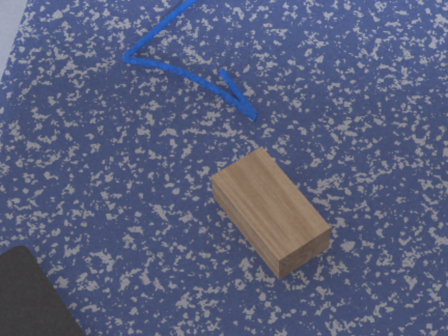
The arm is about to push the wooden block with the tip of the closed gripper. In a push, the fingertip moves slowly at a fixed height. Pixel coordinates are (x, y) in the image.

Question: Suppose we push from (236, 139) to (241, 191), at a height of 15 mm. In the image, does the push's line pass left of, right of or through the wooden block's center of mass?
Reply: Left of it

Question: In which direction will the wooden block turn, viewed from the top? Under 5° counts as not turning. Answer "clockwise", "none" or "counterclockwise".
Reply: counterclockwise
